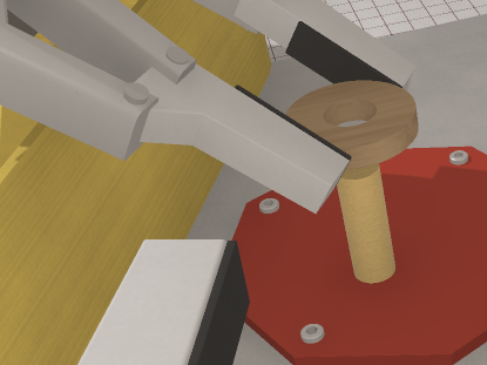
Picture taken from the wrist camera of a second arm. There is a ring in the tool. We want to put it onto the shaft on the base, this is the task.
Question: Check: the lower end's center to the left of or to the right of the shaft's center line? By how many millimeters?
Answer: Right, 0.7 mm
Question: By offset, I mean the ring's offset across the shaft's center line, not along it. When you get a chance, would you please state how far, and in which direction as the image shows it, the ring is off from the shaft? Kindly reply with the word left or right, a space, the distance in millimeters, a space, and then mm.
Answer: right 0.7 mm
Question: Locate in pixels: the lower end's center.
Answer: [353, 133]
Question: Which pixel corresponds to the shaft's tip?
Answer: [356, 166]
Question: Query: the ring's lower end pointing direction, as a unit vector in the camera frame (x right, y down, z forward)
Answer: [0.06, 0.77, 0.63]
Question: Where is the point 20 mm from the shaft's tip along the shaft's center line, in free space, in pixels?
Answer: [342, 90]
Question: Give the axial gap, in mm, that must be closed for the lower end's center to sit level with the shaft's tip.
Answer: 8.3 mm
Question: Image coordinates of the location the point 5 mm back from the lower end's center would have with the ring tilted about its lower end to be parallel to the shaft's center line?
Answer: [350, 114]
